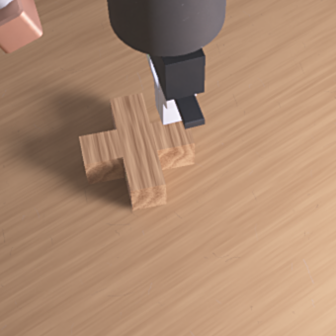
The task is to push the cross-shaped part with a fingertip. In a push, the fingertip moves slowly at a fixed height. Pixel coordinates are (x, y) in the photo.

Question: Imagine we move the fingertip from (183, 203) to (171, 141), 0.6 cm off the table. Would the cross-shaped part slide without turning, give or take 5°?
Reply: No
